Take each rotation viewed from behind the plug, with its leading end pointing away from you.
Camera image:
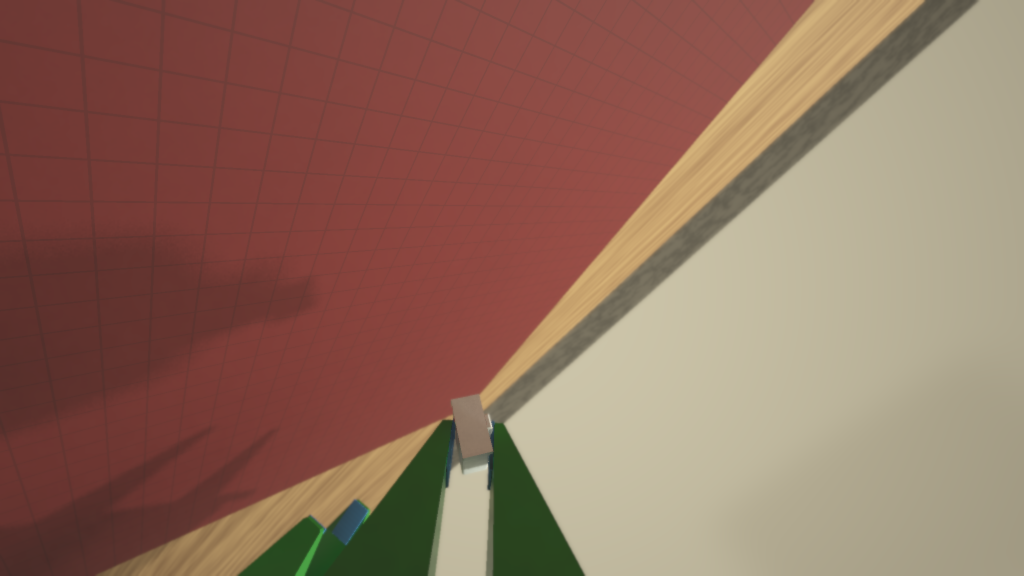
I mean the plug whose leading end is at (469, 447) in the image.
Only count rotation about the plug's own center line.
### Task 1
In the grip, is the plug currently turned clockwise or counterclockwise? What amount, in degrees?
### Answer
16.9 degrees counterclockwise

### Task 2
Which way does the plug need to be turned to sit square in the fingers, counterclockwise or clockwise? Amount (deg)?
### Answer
16.9 degrees clockwise
